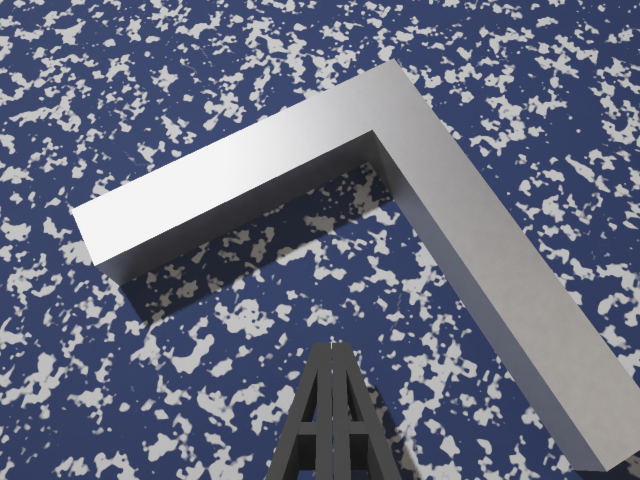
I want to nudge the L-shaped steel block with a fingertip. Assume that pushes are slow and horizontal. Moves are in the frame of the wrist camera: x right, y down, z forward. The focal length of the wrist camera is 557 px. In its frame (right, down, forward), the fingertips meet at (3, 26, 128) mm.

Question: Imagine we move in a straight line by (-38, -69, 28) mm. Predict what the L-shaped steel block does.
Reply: It slides, and turns clockwise by about 25° (seen from above).
